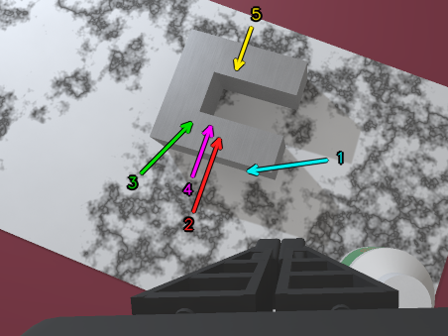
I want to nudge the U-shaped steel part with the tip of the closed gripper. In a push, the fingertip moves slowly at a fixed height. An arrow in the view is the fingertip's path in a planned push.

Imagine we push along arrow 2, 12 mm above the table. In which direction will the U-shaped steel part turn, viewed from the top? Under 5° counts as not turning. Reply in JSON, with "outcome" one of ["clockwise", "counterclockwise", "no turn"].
{"outcome": "no turn"}
